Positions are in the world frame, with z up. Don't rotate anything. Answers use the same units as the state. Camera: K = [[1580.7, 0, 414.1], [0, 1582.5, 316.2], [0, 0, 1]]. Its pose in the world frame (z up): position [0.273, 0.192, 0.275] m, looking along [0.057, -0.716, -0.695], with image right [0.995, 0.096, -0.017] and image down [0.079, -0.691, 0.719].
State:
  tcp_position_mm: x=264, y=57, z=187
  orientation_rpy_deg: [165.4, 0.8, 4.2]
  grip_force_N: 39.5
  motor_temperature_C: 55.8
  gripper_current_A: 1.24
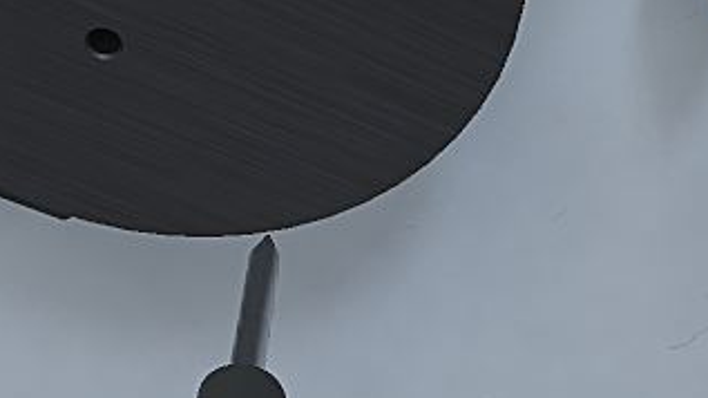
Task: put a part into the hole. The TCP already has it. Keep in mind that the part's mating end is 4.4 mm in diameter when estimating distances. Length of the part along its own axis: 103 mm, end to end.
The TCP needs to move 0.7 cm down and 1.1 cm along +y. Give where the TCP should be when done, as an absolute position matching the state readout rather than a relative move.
x=264, y=68, z=180
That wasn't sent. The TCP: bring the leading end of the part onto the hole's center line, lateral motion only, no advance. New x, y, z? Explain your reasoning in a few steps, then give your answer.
Now at x=264, y=57, z=187
Move by x=-28, y=5, z=0
x: 264 - 28 = 236
y: 57 + 5 = 62
z: 187 + 0 = 187
Final answer: x=236, y=62, z=187
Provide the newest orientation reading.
[165.4, 0.8, 4.2]
